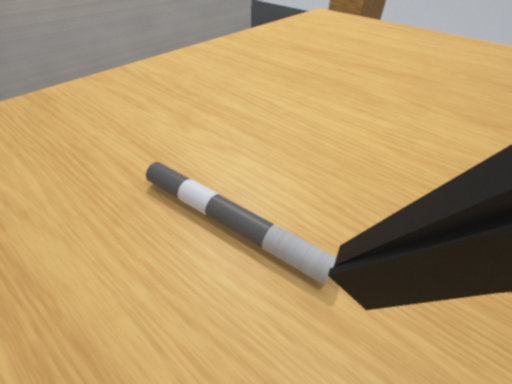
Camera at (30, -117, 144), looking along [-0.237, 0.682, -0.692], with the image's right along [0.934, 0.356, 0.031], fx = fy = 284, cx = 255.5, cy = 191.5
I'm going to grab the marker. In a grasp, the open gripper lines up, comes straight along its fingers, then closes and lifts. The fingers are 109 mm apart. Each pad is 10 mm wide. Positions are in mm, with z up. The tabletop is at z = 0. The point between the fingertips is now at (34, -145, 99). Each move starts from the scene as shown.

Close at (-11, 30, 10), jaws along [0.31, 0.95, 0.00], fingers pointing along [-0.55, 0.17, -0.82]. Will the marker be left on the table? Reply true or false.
false

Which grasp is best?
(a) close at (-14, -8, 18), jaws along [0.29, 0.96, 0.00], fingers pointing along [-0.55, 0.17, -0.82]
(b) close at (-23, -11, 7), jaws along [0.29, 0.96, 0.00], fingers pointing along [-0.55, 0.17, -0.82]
(b)
